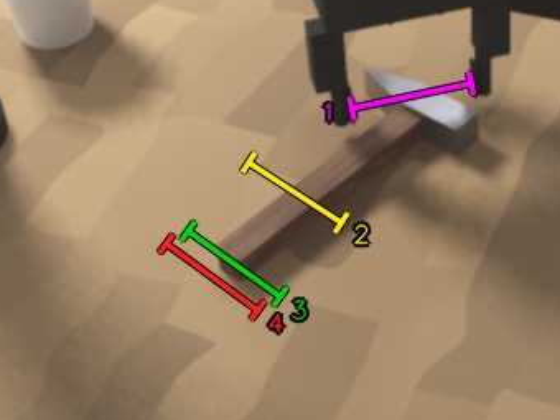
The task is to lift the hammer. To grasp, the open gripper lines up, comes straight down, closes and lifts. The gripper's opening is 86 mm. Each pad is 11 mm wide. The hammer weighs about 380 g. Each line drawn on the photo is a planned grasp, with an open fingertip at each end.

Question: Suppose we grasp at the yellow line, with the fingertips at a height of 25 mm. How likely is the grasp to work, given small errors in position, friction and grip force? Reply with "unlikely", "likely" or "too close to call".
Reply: unlikely
